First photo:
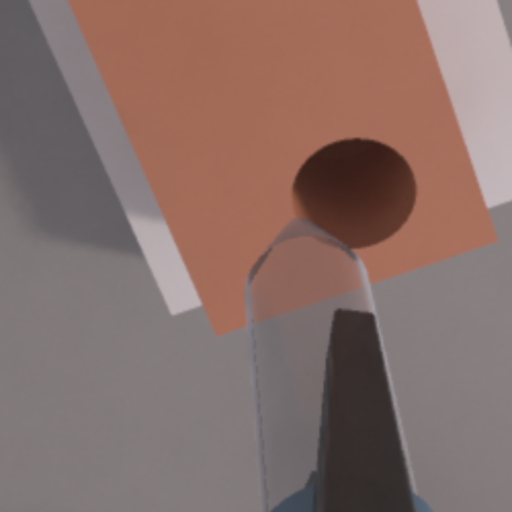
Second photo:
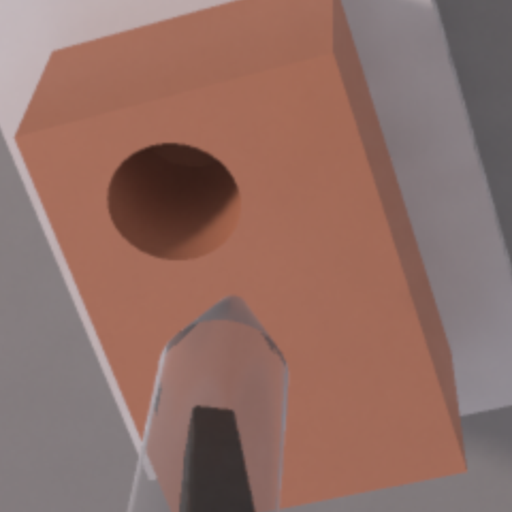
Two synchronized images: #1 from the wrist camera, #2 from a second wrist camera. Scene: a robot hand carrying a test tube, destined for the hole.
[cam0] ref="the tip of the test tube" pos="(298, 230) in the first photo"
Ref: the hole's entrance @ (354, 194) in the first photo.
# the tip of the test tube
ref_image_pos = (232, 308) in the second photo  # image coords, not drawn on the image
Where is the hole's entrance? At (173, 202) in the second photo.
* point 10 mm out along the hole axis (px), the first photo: (361, 230)
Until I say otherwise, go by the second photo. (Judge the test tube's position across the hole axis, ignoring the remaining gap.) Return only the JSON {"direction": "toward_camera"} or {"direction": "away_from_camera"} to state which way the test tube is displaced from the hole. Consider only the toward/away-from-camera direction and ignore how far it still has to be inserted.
{"direction": "away_from_camera"}
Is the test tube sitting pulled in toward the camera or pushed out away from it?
Pushed out away from the camera, 3.9 mm.
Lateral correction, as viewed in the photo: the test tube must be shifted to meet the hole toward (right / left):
Left
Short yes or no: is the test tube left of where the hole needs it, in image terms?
No
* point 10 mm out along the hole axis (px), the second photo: (166, 240)
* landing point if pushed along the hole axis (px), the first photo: (290, 166)
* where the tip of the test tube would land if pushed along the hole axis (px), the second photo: (240, 237)
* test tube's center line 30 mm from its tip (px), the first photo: (318, 368)
